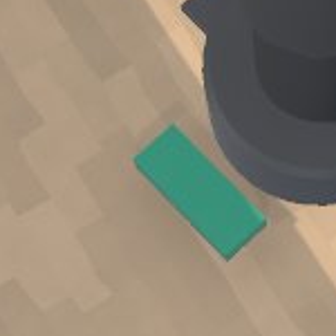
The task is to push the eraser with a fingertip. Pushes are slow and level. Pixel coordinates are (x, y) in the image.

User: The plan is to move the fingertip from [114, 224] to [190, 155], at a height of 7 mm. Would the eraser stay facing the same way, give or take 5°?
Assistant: No.
